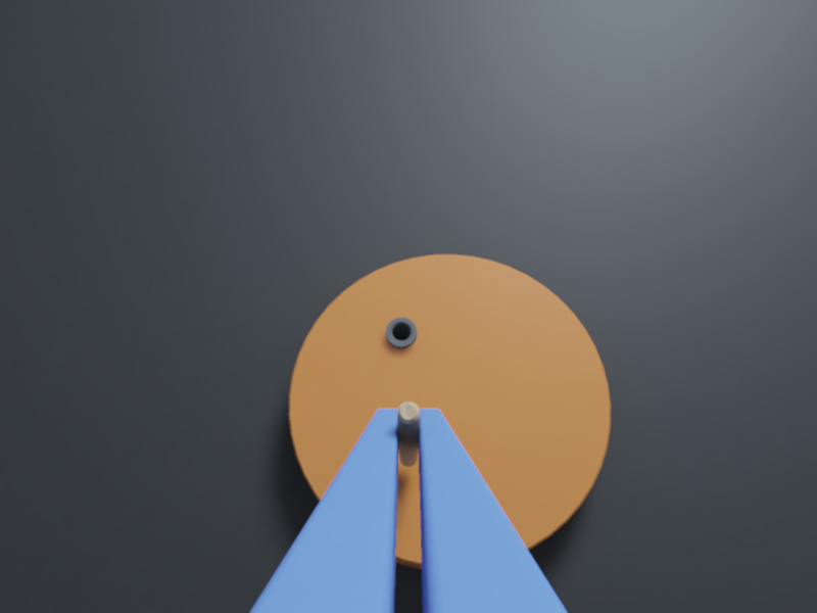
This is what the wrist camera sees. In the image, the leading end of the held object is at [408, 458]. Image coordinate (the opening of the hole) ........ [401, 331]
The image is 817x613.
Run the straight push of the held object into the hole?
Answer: No. Shift the held object 1 mm left and 34 mm farther from the camera. Then guide it straight in.

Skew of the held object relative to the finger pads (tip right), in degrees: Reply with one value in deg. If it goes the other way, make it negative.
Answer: 0

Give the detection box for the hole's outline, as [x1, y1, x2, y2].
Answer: [392, 323, 410, 340]

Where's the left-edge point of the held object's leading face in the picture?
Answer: [402, 458]

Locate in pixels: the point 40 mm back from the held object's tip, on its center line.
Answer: [408, 419]

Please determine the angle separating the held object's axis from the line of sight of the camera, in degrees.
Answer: 11°

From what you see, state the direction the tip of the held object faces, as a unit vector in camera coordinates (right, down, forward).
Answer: [0.00, 0.37, 0.93]

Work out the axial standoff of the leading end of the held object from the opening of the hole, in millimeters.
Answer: 2 mm

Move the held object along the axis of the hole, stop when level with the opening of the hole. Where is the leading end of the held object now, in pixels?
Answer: [408, 460]
